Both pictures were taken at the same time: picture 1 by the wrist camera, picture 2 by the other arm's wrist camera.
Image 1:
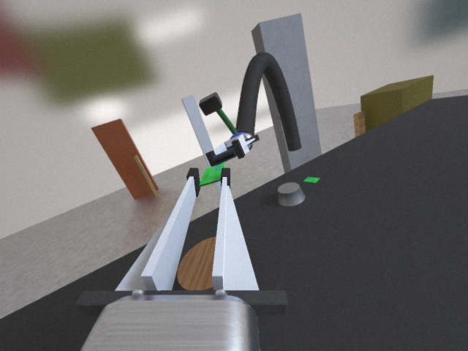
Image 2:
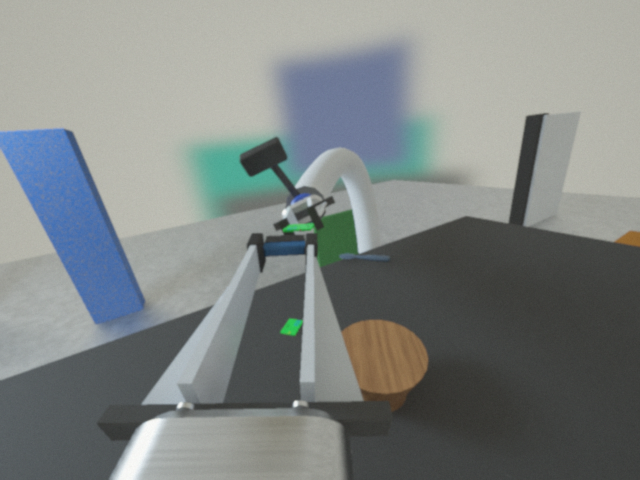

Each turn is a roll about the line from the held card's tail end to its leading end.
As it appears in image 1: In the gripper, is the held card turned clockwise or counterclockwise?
counterclockwise
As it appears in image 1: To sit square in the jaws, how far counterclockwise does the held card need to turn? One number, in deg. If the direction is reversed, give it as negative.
-23
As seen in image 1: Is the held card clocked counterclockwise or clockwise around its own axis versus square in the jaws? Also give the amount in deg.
counterclockwise, 23 degrees
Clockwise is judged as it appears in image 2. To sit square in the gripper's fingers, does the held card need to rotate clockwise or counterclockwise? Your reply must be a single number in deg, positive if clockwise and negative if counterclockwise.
-23
